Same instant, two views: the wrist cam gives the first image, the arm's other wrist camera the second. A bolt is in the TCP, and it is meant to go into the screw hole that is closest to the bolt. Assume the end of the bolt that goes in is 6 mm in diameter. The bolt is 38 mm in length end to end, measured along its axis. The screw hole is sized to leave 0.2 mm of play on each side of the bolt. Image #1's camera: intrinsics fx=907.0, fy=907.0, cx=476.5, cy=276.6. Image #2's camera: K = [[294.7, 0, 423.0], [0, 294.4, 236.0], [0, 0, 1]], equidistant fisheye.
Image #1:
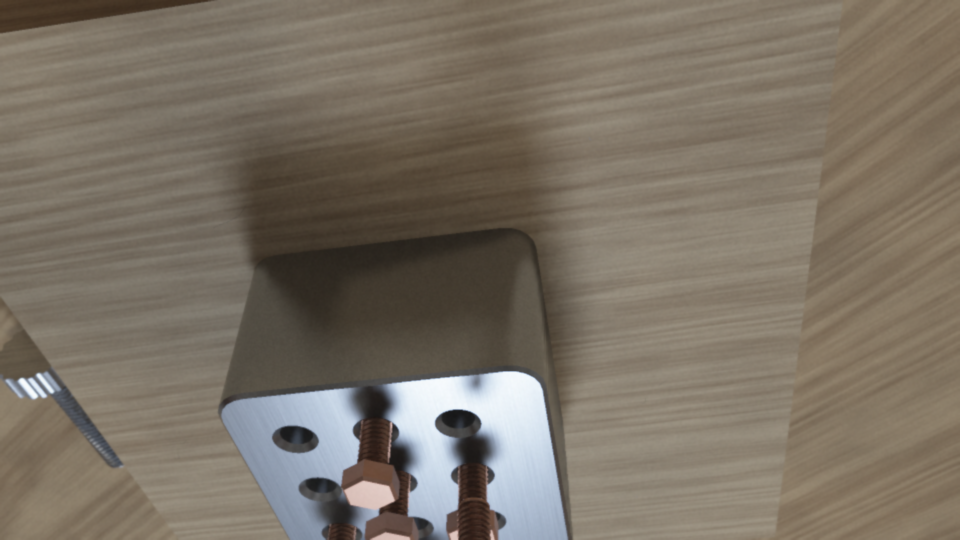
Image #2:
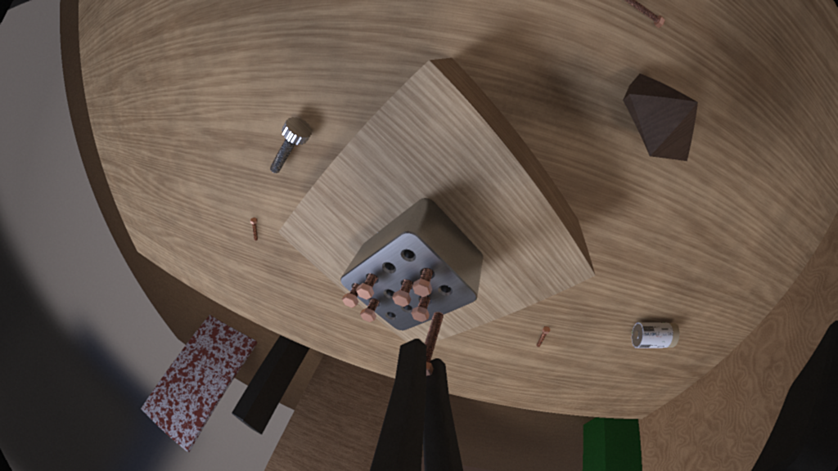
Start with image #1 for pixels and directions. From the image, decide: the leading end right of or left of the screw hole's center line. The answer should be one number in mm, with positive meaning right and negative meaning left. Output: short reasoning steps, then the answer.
Leading end at [473, 505], screw hole at [458, 423]
Gap along the axis ≈ 16.1 mm
Pushed straight in, it lands at [473, 432]
Its miss has a component of 16.0 px right
Scale that way ≈ 5.25 px/mm
Offset = 16.0 / 5.25 = 3.0 mm
Final answer: 3.0
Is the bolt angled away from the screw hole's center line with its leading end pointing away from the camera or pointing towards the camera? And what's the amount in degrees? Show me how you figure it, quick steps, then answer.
If it were straight, the bolt would be seen about 58° from end-on
It's seen about 59° from end-on
Its tail end leans 59 - 58 = 1° away from the camera, so its leading end points towards the camera
Final answer: 1 degree towards
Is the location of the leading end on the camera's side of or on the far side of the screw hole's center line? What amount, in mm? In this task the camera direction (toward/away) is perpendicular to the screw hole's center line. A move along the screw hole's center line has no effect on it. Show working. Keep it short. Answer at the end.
Image #1: leading end at [473, 505], screw hole at [458, 423]
Image #2: leading end at [438, 314], screw hole at [445, 290]
Let g be the gap along the axis, d the offset away from image #1's camera, and s the offset to the right in image #1
s ≈ 3.0 mm
In image #1 it looks 14.4 mm out along the axis: 0.8 g + 0.61 d - 0.01 s = 14.4
In image #2 it looks 0.1 mm across the axis (right is positive): -0.74 d + 0.67 s = 0.1
Solving: g = 16.1 mm, d = 2.6 mm
Final answer: 2.6 mm to the far side
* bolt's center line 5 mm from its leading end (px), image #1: [474, 530]
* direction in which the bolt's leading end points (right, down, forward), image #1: [-0.02, -0.71, 0.70]
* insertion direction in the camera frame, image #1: [0.00, -0.69, 0.73]
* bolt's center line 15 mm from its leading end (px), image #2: [432, 335]
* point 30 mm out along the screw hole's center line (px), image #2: [434, 329]
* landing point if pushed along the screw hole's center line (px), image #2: [444, 294]
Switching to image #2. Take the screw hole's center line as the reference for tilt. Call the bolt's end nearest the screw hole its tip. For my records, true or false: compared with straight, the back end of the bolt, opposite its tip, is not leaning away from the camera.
False
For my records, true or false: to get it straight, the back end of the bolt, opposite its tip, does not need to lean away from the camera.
True
